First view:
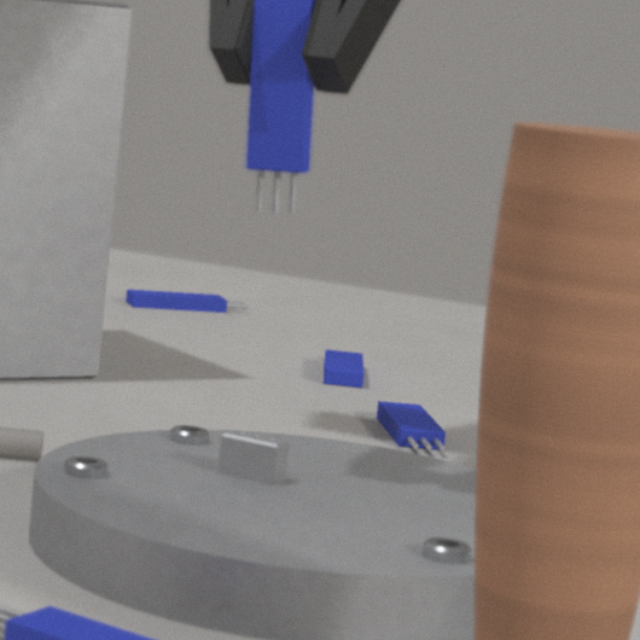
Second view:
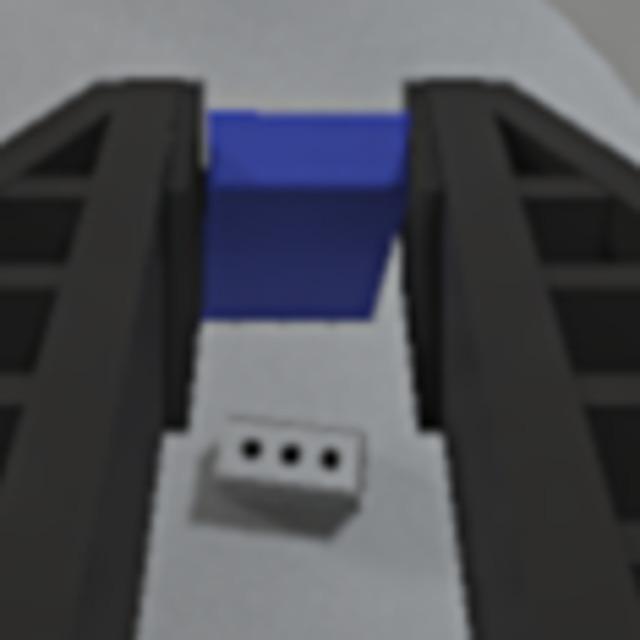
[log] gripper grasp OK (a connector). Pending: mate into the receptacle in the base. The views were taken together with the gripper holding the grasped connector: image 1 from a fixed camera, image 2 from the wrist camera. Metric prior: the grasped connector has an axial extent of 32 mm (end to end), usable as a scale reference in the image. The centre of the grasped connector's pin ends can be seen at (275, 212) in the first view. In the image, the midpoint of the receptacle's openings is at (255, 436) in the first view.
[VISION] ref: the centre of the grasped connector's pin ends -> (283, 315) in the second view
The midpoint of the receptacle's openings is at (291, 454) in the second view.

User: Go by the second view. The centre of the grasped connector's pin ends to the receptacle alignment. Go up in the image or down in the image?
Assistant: Down
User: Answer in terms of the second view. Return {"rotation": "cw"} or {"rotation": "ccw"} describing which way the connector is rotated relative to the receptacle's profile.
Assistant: {"rotation": "ccw"}
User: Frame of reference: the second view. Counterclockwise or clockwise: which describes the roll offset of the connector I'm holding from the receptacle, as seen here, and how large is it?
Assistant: Counterclockwise, 7.1°.
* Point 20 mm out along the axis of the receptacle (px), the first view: (268, 304)
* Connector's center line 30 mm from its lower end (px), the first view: (286, 7)
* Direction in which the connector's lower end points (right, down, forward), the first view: [-0.05, 1.00, 0.09]
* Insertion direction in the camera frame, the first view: [-0.09, 0.99, 0.11]
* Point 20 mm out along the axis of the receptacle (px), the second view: (286, 390)
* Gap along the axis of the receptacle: 33.8 mm
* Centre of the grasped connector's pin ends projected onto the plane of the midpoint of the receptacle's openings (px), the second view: (292, 436)
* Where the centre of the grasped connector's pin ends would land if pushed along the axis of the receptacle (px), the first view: (252, 438)
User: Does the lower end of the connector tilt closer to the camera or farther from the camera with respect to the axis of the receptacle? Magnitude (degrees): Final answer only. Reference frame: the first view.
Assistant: Closer, 1.3 deg
